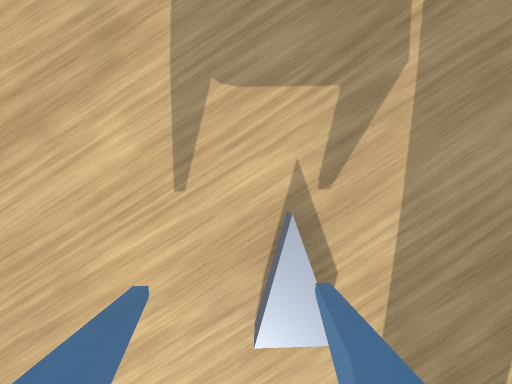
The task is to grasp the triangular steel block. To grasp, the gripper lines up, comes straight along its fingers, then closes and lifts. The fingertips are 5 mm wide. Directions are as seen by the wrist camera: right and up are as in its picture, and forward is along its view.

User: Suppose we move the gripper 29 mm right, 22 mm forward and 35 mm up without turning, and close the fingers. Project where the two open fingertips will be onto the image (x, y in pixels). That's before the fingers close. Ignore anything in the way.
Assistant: (224, 203) and (366, 201)

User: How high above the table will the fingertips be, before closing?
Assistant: 19 mm

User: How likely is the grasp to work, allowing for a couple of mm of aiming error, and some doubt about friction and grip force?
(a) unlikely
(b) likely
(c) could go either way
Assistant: c
